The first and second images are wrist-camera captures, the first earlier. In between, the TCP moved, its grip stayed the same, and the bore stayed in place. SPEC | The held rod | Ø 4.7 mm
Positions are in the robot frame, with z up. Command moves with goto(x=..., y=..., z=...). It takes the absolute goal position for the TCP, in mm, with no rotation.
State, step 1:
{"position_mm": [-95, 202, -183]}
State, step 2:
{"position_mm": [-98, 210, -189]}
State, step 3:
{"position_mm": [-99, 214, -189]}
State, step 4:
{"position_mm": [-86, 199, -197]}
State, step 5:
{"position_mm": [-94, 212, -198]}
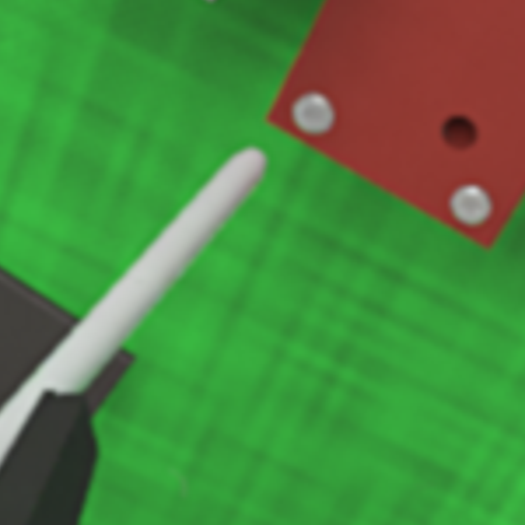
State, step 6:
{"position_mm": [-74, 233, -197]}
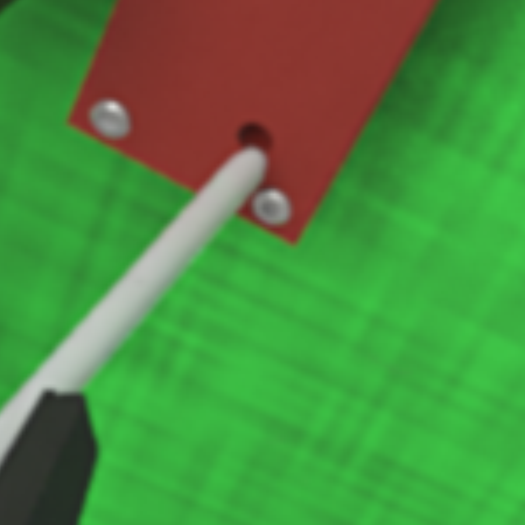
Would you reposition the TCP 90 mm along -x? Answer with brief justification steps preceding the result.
Now at [-74, 233, -197]
Move by [-90, 0, 0]
x: -74 - 90 = -164
y: 233 + 0 = 233
z: -197 + 0 = -197
Answer: goto(x=-164, y=233, z=-197)
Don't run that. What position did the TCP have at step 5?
[-94, 212, -198]
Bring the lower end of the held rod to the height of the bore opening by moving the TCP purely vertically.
goto(x=-74, y=233, z=-198)
